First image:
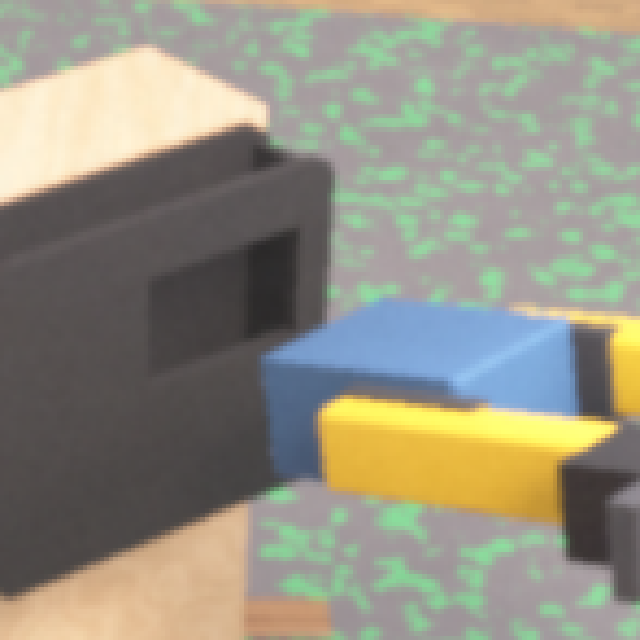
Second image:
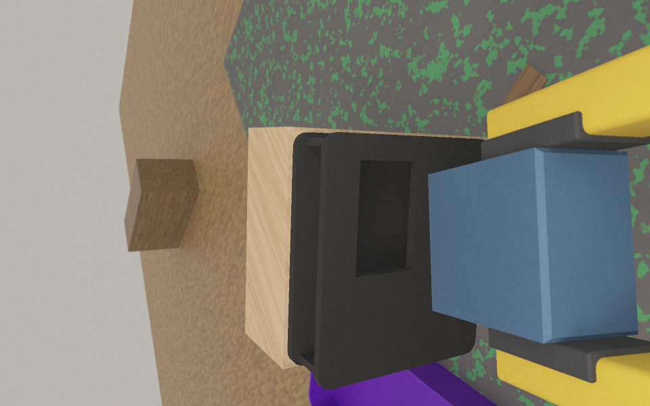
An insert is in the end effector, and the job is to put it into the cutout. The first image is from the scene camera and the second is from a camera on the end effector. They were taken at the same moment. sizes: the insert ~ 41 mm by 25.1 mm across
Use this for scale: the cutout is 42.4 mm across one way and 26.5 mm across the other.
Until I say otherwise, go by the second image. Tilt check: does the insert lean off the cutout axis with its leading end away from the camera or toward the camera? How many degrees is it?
16° away
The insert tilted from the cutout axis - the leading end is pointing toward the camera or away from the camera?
Away
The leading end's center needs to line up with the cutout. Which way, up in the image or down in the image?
Up
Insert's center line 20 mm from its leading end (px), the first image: (402, 394)
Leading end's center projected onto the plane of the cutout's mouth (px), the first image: (216, 321)
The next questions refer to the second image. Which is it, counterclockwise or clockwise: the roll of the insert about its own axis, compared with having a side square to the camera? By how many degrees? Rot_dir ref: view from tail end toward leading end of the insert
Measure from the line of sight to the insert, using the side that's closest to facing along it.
2° counterclockwise
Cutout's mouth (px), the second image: (387, 217)
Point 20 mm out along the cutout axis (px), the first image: (284, 342)
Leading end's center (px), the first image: (325, 385)
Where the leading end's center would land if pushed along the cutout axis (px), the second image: (393, 223)
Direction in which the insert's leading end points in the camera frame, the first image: [-0.73, -0.16, 0.66]
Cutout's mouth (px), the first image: (223, 307)
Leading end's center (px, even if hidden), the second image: (464, 241)
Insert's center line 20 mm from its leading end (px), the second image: (505, 241)
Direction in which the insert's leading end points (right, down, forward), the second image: [-0.28, 0.07, 0.96]
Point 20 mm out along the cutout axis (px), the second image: (424, 226)
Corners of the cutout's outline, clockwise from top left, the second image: (360, 160), (417, 161), (411, 269), (355, 277)
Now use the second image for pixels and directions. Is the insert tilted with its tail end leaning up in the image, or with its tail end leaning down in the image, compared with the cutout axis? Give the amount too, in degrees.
7° up
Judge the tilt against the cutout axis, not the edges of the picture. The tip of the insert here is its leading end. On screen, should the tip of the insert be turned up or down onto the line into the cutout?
up
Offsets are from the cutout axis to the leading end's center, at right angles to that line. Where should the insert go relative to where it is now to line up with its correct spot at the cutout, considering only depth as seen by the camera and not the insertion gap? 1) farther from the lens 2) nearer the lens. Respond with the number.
2
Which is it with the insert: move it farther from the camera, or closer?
Move it closer to the camera, 3.2 mm.
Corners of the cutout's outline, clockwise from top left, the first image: (149, 279), (300, 224), (294, 333), (146, 390)
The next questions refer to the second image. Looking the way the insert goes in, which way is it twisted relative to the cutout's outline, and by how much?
Clockwise, 2°
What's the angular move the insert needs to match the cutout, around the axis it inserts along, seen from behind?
2 degrees counterclockwise
